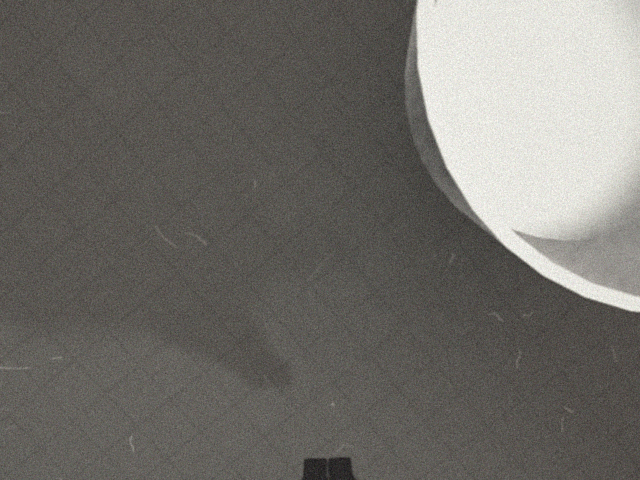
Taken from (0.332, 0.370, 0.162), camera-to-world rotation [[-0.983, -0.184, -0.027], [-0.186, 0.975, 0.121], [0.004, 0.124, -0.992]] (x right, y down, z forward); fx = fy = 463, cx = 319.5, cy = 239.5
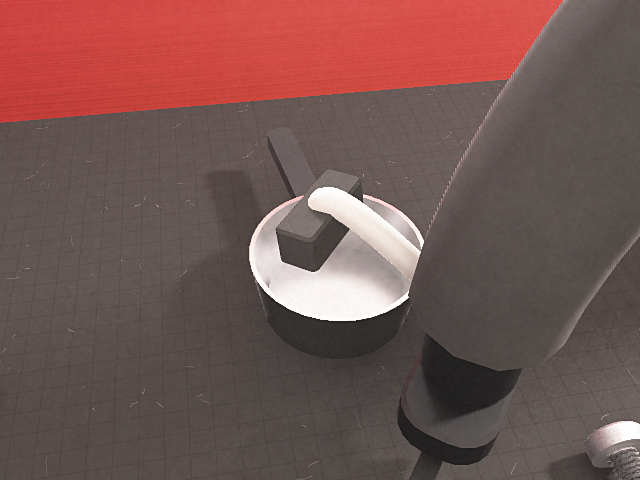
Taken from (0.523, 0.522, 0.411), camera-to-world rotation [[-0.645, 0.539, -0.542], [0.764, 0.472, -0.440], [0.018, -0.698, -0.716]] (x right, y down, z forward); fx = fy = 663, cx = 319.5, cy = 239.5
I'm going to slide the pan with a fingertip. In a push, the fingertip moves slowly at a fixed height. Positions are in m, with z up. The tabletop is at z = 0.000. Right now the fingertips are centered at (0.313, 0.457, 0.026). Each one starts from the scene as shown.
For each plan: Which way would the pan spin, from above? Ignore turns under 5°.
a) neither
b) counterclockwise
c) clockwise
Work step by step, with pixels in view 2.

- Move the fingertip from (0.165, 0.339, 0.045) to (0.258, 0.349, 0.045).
Center of mass: (333, 275)
Path: (423, 211) to (363, 282)
Looking along the push, its line passes 0.033 m left of the center of mass.
Pushing on the left turns it clockwise.
Answer: c

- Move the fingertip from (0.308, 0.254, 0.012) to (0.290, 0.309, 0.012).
Center of mass: (333, 275)
Path: (226, 286) to (293, 308)
Looking along the push, its line passes 0.036 m right of the center of mass.
Pushing on the right turns it counterclockwise.
Answer: b
